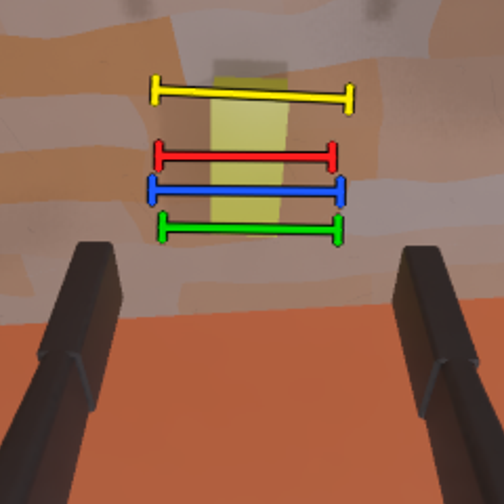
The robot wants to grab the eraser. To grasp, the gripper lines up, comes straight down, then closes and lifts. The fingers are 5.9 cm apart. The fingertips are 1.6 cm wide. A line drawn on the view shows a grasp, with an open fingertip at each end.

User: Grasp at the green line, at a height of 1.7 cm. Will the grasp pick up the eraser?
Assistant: No
